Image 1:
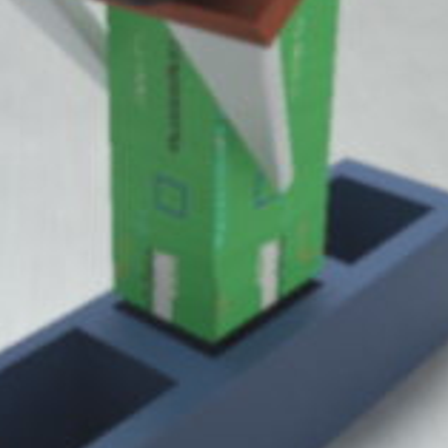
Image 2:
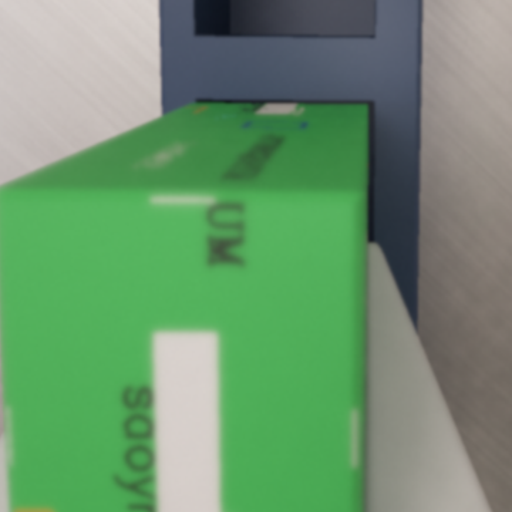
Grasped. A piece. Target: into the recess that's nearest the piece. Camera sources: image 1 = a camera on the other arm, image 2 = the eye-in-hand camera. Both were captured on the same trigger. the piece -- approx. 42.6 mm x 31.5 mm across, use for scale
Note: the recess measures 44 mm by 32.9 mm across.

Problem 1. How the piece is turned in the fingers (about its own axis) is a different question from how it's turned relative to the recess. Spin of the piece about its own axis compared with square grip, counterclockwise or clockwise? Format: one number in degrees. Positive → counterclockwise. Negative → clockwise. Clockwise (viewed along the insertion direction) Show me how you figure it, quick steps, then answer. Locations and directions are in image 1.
Across its tip, its midline runs from (173, 263) to (267, 306)
Square in the fingers, that would run from (173, 263) to (267, 306)
So it's rolled about 0°
Final answer: 0
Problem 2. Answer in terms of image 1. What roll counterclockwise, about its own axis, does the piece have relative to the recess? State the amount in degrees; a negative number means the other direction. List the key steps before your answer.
Across its tip, its midline runs from (173, 263) to (267, 306)
Matched to the recess, that would run from (173, 263) to (267, 306)
So it's rolled about 0°
Final answer: 0
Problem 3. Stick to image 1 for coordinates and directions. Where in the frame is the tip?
(218, 283)
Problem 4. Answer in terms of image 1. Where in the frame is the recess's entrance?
(219, 294)
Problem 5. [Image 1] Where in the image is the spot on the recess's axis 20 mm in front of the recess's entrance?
(221, 224)
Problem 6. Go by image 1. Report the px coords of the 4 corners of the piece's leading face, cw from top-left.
(117, 295), (224, 234), (316, 272), (211, 342)
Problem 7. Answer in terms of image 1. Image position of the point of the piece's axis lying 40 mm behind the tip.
(222, 136)
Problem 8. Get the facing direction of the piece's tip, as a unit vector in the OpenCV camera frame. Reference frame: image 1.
[0.00, 0.91, 0.41]
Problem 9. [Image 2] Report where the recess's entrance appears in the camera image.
(285, 217)
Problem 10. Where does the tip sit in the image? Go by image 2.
(280, 219)
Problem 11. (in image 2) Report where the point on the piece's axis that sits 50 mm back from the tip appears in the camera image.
(239, 309)
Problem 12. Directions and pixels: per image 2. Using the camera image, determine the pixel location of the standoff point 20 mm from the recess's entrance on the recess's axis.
(273, 244)
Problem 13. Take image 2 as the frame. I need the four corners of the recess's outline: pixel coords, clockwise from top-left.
(195, 99), (375, 100), (372, 331), (199, 330)
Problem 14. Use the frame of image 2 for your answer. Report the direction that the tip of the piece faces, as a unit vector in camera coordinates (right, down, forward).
[0.00, -0.13, 0.99]
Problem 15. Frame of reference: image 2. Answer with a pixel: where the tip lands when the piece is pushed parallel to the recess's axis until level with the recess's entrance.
(282, 216)
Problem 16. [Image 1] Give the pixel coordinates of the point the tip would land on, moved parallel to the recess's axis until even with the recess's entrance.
(218, 293)
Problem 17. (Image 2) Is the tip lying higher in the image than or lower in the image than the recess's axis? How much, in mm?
higher, 0.3 mm
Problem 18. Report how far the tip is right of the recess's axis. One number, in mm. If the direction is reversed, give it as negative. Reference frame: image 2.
-0.6
